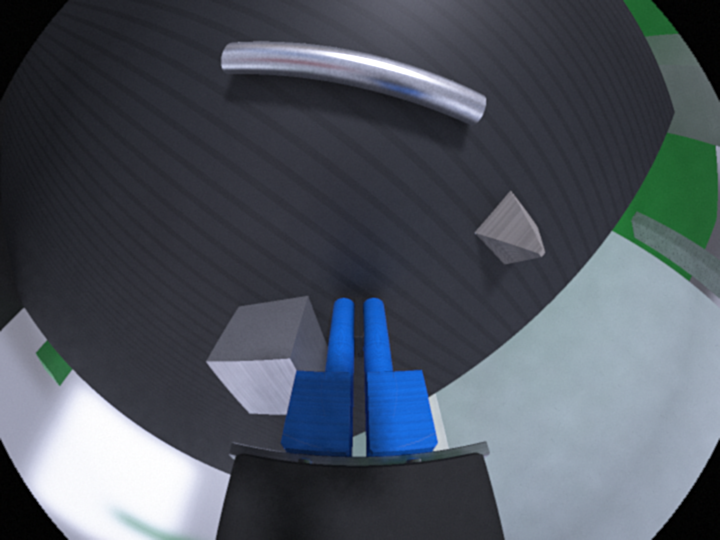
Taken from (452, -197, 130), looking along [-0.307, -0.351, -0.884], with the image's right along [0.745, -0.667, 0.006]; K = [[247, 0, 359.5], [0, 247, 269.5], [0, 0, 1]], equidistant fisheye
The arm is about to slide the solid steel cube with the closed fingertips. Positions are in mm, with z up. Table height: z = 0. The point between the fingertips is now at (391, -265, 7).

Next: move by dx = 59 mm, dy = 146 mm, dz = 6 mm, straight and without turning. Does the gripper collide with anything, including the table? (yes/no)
yes

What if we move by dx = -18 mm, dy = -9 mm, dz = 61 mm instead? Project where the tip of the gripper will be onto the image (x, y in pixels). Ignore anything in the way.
(343, 410)
